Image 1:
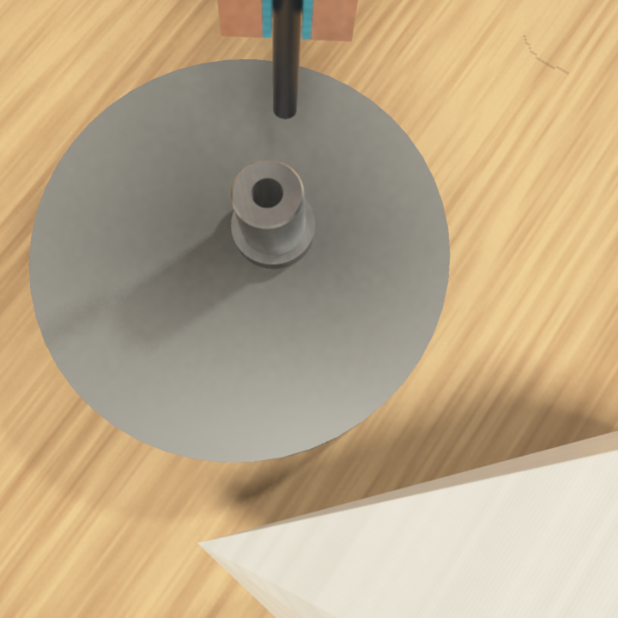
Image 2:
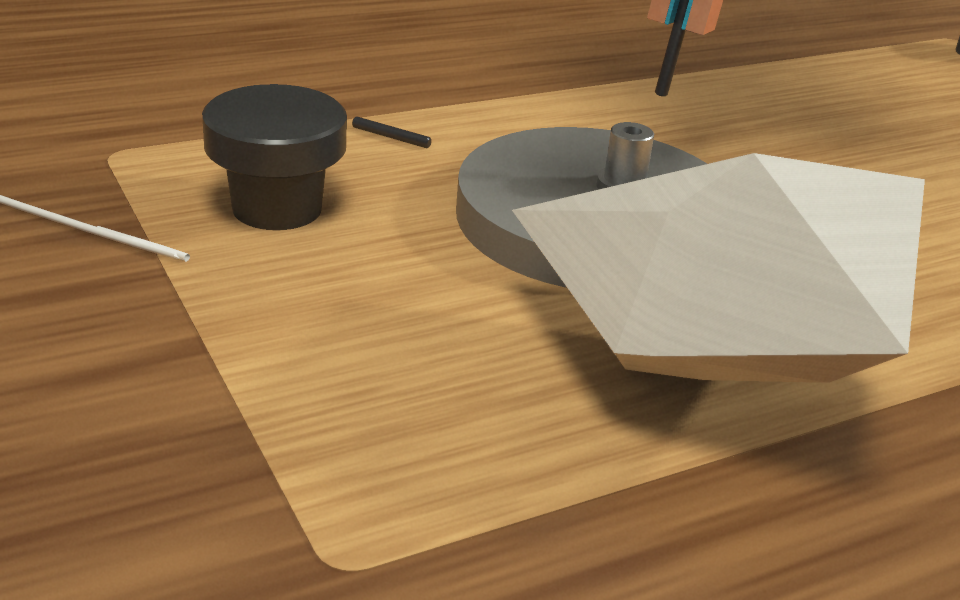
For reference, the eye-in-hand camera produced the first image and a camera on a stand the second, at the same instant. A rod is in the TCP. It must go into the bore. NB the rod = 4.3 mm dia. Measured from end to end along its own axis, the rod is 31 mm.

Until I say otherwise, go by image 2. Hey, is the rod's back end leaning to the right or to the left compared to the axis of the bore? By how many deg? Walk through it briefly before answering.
Tip at x=660, y=94
30 mm back along its center line: x=686, y=0
If it were straight, that would be at x=676, y=2
The difference has a component of 10.2 px to the right
At about 3.32 px/mm, that's 10.2 / 3.32 = 3.1 mm
Its back end leans asin(3.1 / 30) = 6° that way, so its tip points to the left
=> 6° right

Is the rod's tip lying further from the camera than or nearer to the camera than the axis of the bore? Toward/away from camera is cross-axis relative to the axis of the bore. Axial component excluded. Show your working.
Image 2: tip at x=660, y=94, bore at x=632, y=130
Image 1: tip at x=284, y=111, bore at x=267, y=193
Let g be the gap along the axis, d the offset away from image 2's camera, and s the offset to the right in image 2
s ≈ 6.9 mm
In image 2 it looks 12.3 mm out along the axis: 0.92 g + 0.4 d = 12.3
In image 1 it looks 13.4 mm out along the axis: 0.39 g + 0.91 d + 0.1 s = 13.4
Solving: g = 9.0 mm, d = 10.1 mm
=> further

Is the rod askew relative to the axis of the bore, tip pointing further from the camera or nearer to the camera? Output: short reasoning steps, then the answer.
If it were straight, the rod would be seen about 68° from end-on
It's seen about 76° from end-on
Its back end leans 76 - 68 = 8° further from the camera, so its tip points nearer to the camera
=> nearer

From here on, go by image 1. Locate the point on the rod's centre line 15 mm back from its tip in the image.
x=286, y=48

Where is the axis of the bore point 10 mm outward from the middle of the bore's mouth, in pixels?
x=262, y=170

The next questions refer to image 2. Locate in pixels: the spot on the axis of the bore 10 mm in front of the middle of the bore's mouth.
x=637, y=100

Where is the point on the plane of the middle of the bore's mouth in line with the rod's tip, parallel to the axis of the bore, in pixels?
x=656, y=121

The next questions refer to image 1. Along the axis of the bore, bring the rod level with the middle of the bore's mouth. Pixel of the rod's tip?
x=287, y=135

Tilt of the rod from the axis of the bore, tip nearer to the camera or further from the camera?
nearer

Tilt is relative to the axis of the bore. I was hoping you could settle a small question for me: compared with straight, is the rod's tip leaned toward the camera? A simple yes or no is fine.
Yes
